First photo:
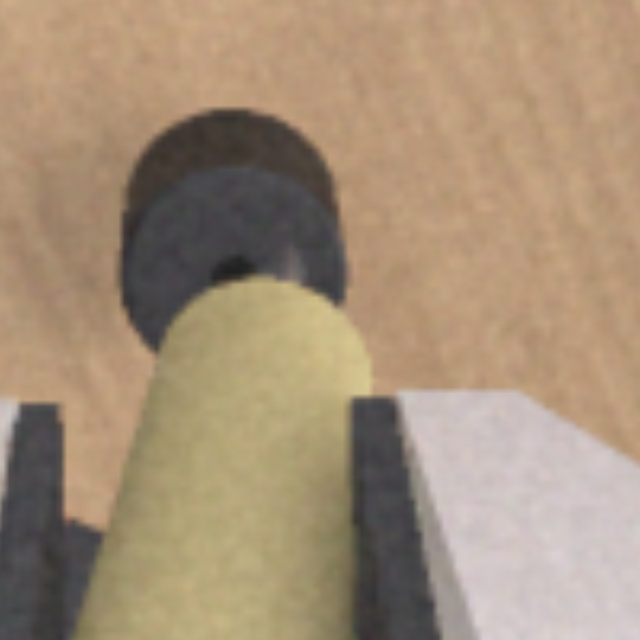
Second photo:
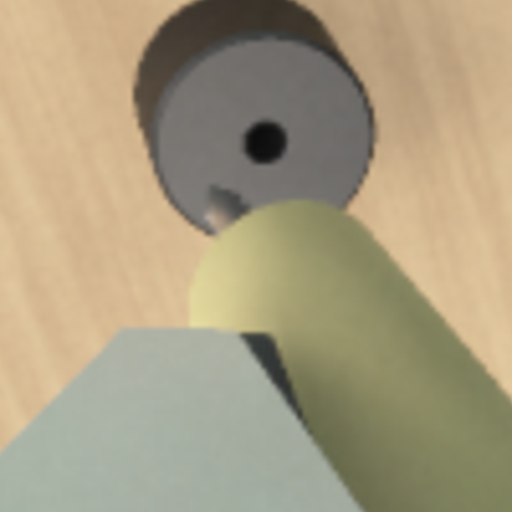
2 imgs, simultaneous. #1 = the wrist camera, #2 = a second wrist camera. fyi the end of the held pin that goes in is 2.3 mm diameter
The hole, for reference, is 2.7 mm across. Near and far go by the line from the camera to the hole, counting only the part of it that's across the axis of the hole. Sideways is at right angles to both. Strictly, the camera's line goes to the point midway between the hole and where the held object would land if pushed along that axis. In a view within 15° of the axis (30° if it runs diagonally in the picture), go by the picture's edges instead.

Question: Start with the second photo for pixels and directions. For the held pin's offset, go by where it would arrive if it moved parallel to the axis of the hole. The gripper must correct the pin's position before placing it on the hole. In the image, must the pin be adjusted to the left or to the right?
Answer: To the right
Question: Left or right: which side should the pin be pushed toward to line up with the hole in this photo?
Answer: right
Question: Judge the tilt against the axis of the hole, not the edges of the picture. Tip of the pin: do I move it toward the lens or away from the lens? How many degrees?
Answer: Away from the lens, 3°
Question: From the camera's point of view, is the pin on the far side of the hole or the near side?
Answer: The far side
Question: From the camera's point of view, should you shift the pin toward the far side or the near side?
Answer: The near side
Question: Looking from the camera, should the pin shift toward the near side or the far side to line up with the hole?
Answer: Near side
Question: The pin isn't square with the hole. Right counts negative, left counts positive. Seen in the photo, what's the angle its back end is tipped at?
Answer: -6°
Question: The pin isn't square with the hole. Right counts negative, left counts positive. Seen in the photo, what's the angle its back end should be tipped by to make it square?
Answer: 6°
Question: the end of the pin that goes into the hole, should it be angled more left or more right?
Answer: right
